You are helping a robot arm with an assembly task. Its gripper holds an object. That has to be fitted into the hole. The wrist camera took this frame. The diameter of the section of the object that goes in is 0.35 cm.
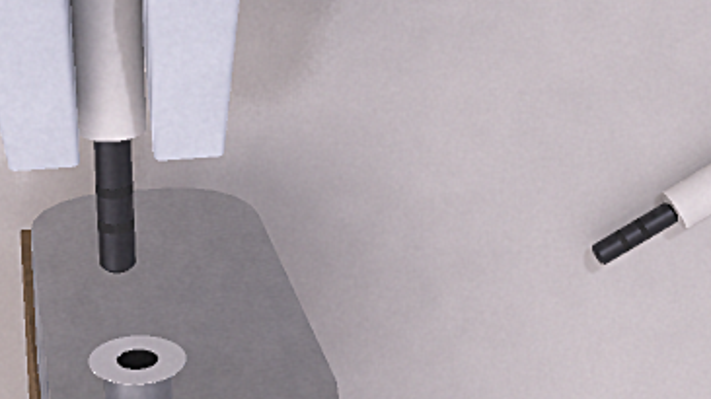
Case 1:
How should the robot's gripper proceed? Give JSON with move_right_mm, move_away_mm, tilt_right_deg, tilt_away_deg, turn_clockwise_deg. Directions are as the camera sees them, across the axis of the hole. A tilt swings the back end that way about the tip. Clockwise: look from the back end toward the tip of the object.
{"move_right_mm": 1.5, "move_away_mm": 0.1, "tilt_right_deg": 0, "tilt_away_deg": 0, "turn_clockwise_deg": 0}
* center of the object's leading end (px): (117, 267)
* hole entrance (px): (137, 359)
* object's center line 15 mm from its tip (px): (111, 118)
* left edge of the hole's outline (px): (116, 360)
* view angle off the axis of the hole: 62°
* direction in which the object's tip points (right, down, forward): [0.04, 0.97, 0.23]

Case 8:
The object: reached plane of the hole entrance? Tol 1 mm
no
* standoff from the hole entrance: 9.8 mm
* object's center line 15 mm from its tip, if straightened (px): (112, 118)
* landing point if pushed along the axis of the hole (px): (121, 361)
